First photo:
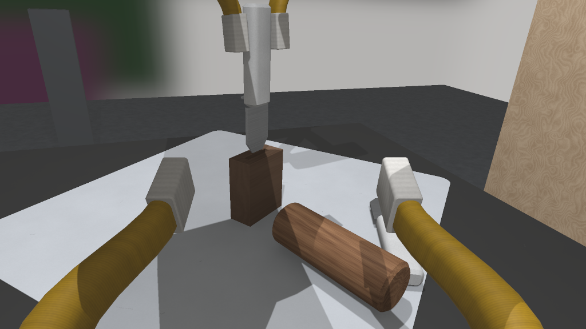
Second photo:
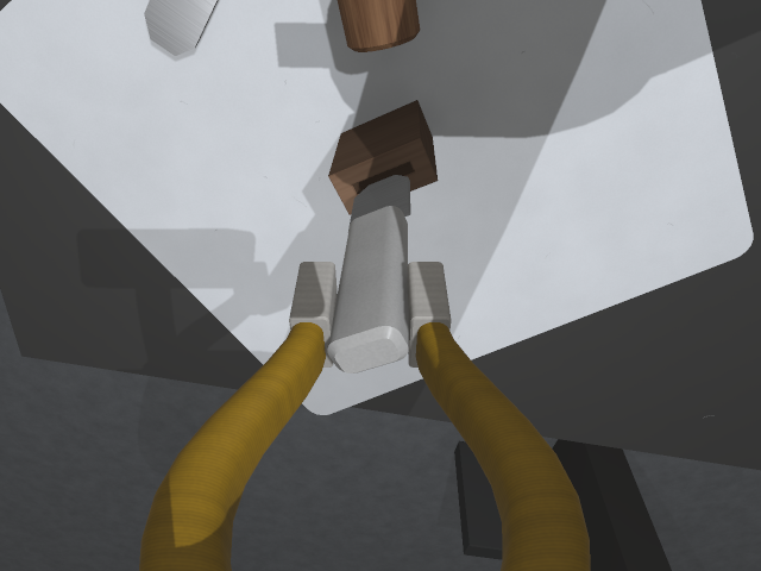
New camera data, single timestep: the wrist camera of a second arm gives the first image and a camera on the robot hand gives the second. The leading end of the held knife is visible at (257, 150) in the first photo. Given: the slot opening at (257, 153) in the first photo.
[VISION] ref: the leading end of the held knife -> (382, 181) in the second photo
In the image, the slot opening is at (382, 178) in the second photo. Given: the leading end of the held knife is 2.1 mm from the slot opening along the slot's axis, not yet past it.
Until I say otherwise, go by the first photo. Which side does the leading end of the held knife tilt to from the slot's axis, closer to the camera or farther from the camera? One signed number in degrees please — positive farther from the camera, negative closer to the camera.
0
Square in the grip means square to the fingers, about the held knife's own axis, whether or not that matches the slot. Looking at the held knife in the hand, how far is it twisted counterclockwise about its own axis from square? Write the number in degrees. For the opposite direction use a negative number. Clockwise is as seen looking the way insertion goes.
24
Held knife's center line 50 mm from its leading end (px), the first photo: (257, 80)
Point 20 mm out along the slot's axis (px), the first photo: (256, 126)
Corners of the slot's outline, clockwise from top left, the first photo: (243, 157), (264, 148), (269, 149), (248, 159)
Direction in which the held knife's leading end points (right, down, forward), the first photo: [-0.04, 0.91, 0.41]
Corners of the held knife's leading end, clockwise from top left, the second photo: (369, 185), (395, 174), (396, 176), (370, 187)
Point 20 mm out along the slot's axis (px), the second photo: (380, 202)
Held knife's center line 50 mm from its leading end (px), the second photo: (376, 249)
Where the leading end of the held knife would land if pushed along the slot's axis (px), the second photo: (382, 178)
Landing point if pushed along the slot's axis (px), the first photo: (257, 153)
